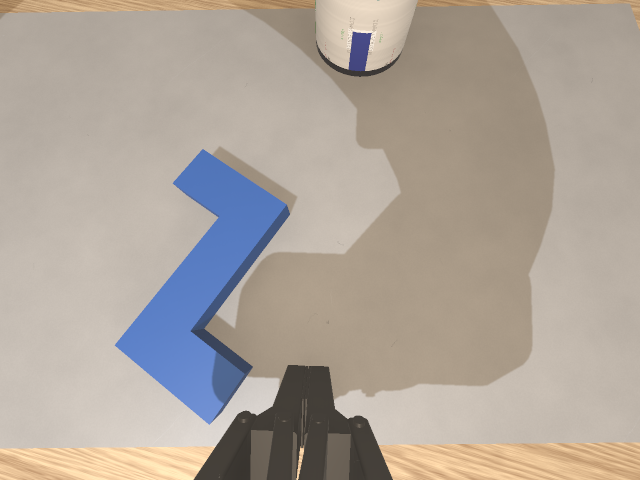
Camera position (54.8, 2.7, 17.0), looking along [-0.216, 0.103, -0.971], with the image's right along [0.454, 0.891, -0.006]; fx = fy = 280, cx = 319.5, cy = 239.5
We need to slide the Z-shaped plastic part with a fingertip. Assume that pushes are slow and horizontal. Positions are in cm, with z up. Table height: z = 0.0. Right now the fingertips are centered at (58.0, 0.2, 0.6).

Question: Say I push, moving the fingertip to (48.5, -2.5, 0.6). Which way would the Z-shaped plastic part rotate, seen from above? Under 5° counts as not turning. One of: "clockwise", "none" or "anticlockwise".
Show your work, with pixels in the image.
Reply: The push goes from (307, 386) to (196, 251).
In the image, it goes mostly up.
The center of mass is at (211, 272).
The push's line passes through the center of mass.
Pushing up, through the center of mass, slides it with almost no turn.
Answer: none

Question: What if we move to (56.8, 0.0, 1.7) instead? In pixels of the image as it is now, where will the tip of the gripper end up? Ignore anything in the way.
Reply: (292, 370)

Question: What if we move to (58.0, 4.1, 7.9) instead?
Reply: (415, 386)
